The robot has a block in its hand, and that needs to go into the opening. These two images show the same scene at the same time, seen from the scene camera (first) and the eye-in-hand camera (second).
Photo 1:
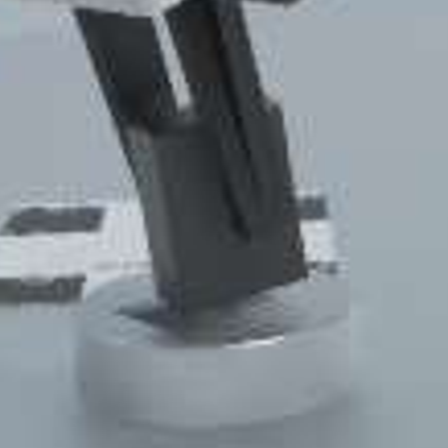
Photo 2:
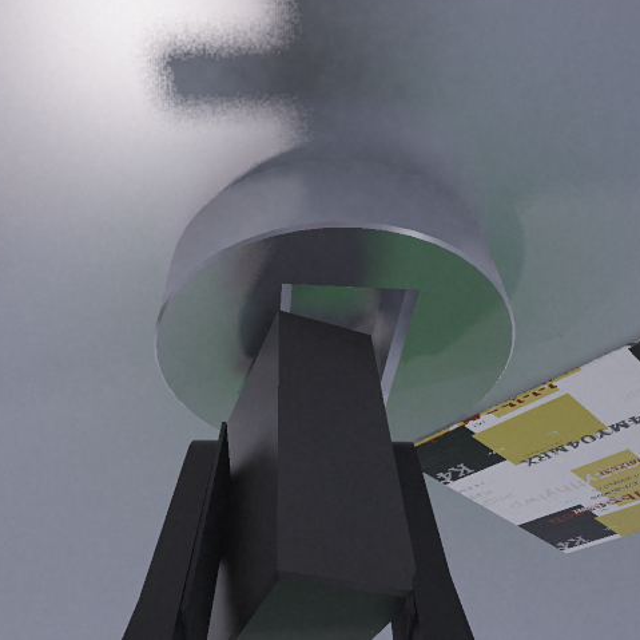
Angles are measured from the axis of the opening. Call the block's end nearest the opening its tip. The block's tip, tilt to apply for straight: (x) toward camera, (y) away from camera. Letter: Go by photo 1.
x
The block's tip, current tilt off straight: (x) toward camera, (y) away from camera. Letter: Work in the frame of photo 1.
y
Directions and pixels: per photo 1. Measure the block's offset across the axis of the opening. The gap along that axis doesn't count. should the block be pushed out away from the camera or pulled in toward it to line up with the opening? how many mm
pushed out away from the camera, 5.4 mm
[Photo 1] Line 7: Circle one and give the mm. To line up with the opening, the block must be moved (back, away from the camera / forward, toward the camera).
Back, away from the camera, 5.4 mm
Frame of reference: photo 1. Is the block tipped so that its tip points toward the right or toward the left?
Its tip points toward the right.
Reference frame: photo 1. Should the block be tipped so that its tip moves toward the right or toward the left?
Its tip should move toward the left.
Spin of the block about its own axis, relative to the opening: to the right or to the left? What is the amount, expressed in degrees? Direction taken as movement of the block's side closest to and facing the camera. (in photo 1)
Left, 17.3°
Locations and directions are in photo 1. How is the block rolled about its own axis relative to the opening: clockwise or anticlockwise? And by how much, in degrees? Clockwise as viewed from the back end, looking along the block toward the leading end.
Clockwise, 17.3°
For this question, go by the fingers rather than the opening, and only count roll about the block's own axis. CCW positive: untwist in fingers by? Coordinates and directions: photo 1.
+21.4°
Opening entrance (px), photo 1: (204, 302)
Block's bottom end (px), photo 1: (233, 288)
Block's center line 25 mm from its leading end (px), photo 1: (215, 187)
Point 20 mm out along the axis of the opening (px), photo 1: (199, 219)
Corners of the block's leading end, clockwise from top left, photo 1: (160, 298), (277, 261), (306, 279), (185, 317)
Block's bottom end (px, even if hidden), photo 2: (293, 382)
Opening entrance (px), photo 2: (338, 358)
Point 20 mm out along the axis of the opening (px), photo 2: (345, 455)
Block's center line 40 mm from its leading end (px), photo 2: (298, 615)
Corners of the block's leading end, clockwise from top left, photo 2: (280, 310), (366, 334), (303, 440), (228, 424)
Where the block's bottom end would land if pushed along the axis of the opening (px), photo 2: (293, 363)
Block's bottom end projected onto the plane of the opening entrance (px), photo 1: (234, 307)
